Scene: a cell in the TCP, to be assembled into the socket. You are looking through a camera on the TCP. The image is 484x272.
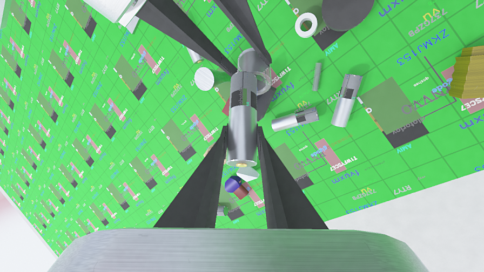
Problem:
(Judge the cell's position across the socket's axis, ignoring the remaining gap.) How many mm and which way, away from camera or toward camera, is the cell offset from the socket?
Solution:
12.4 mm toward the camera.
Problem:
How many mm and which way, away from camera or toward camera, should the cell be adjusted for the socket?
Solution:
12.4 mm away from the camera.
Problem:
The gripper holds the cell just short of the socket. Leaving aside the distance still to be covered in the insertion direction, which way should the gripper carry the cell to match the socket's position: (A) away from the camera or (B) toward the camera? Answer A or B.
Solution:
A
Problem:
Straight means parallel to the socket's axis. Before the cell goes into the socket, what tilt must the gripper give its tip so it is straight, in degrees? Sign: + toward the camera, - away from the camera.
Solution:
-6°
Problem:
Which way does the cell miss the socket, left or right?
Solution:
left
